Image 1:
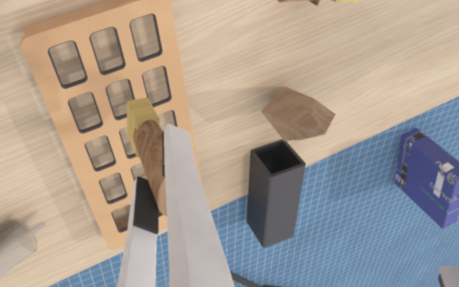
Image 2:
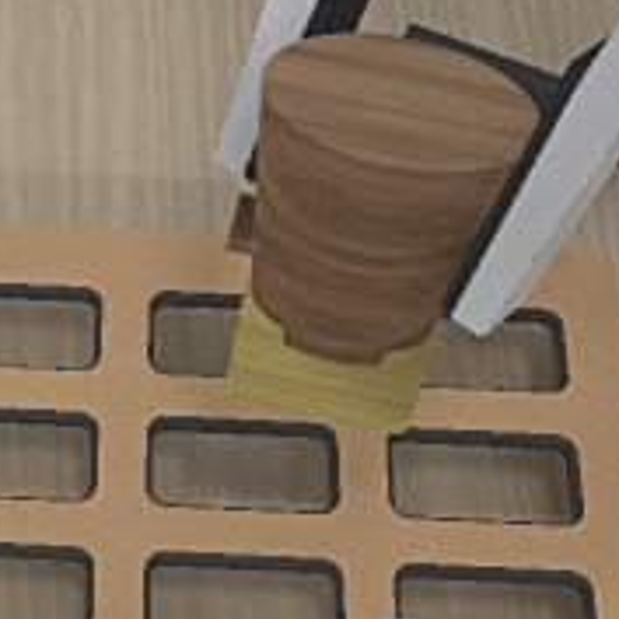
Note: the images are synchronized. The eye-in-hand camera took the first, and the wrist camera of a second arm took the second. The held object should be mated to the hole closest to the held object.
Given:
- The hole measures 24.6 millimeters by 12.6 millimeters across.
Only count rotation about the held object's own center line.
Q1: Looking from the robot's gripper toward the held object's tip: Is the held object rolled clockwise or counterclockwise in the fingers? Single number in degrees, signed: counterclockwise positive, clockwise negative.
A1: 26

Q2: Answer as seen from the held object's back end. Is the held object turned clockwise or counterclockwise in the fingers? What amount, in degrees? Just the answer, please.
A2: counterclockwise, 26 degrees

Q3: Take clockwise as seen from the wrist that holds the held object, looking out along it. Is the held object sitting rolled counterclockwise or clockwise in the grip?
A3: counterclockwise

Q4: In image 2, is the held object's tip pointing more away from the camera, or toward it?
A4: away

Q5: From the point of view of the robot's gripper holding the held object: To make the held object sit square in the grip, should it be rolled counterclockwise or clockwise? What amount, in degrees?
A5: clockwise, 26 degrees

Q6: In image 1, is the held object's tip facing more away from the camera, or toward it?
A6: away
